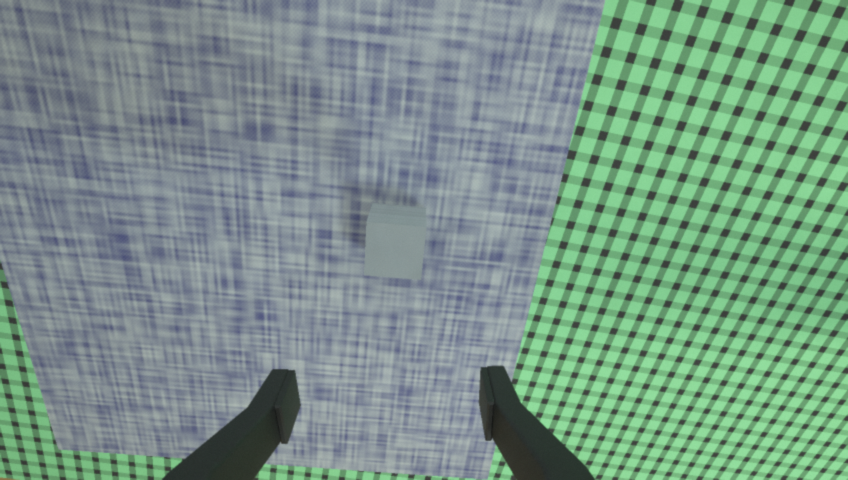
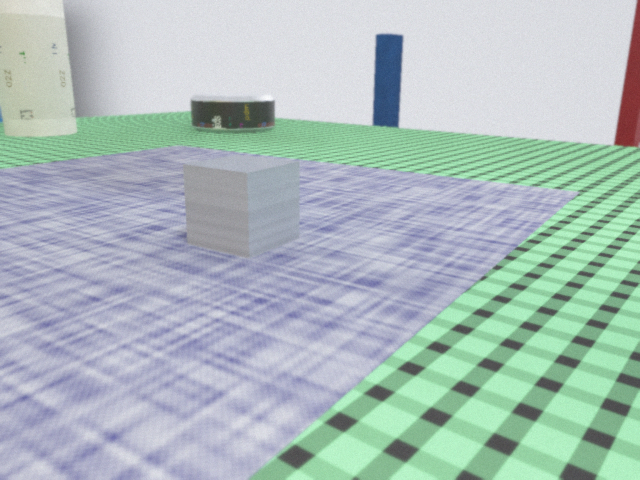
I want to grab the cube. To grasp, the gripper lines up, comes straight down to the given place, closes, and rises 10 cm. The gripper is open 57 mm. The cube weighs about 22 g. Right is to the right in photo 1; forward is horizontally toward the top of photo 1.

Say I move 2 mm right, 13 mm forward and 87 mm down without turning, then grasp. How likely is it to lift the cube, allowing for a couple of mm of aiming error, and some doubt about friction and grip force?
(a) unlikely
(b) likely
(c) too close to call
c

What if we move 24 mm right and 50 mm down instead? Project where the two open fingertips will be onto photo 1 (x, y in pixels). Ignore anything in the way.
[386, 303] and [521, 301]

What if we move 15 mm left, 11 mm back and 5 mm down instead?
[261, 401] and [430, 399]

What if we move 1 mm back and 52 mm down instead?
[330, 301] and [463, 299]

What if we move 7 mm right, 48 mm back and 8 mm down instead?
[338, 471] and [489, 469]
